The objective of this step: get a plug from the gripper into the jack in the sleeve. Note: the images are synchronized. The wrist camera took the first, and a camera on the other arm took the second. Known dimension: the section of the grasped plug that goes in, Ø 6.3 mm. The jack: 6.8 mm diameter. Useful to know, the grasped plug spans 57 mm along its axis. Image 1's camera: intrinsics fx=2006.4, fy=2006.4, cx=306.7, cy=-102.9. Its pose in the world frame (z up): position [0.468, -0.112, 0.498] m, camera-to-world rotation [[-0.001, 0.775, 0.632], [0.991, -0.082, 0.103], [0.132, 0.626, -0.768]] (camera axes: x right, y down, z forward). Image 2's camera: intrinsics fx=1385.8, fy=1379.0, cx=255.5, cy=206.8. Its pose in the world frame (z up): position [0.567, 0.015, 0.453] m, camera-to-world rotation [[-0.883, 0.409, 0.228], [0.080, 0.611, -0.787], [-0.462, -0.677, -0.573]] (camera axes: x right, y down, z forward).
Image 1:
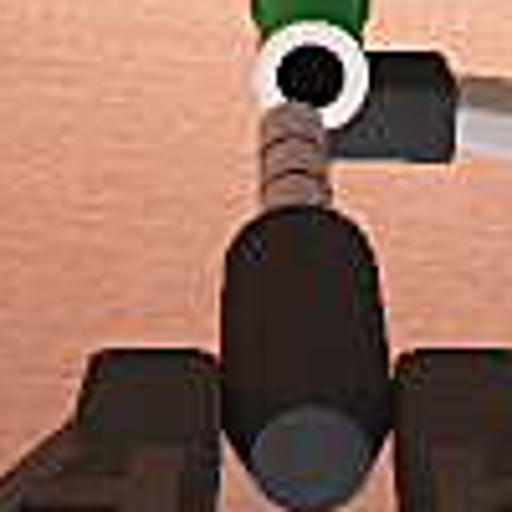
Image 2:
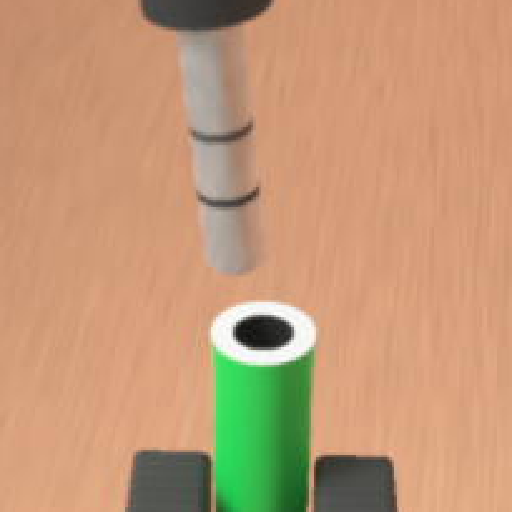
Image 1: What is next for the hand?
Swing the plug's tail end 5° toward the viewer, pivoting on its tip. Move the plug 1.8 mm to the right and 2.8 mm toward the viewer. Then push it straight in.
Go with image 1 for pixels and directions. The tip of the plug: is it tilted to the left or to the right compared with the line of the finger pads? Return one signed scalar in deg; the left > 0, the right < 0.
2
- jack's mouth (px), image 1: [311, 77]
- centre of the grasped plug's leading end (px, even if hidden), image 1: [291, 128]
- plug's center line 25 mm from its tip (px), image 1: [298, 246]
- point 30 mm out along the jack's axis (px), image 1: [311, 176]
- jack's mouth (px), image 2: [263, 332]
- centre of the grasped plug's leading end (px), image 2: [236, 263]
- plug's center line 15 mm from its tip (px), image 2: [222, 140]
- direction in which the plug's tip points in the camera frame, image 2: [0.09, 0.84, 0.54]
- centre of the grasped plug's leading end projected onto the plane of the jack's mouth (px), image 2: [236, 322]
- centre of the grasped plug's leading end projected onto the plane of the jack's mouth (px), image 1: [292, 104]
